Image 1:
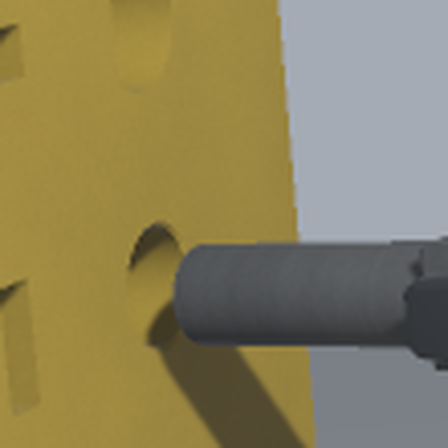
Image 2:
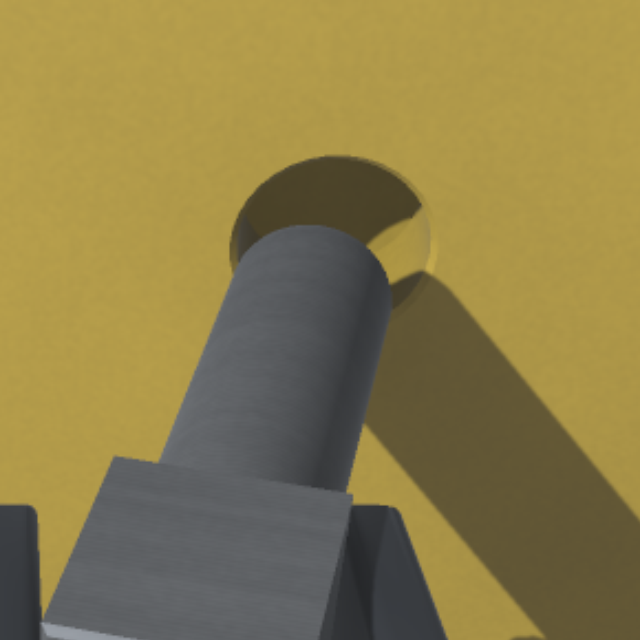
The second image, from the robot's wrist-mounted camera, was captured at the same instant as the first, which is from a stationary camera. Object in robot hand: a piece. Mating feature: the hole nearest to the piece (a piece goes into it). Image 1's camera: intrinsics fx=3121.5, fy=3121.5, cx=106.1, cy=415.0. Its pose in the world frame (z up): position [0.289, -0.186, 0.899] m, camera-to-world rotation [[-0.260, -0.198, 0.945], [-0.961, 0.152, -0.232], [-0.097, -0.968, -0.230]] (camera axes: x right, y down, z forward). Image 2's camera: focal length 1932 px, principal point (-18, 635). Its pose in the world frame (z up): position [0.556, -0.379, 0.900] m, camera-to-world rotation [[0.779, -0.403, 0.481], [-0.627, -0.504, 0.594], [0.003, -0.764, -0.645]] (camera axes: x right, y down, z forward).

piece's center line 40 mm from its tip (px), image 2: (218, 582)
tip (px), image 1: (204, 294)
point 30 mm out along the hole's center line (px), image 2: (338, 460)
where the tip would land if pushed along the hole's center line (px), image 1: (153, 293)
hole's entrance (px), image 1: (160, 287)
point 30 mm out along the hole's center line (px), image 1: (371, 291)
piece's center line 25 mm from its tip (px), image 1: (366, 294)
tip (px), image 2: (310, 299)
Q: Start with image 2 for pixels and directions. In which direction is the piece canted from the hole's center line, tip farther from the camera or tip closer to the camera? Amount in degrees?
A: farther, 4°
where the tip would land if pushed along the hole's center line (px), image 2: (309, 253)
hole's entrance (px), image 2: (332, 250)
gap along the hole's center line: 7.5 mm
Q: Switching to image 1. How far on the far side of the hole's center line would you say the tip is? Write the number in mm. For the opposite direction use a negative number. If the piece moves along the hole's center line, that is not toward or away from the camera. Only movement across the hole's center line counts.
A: -1.7
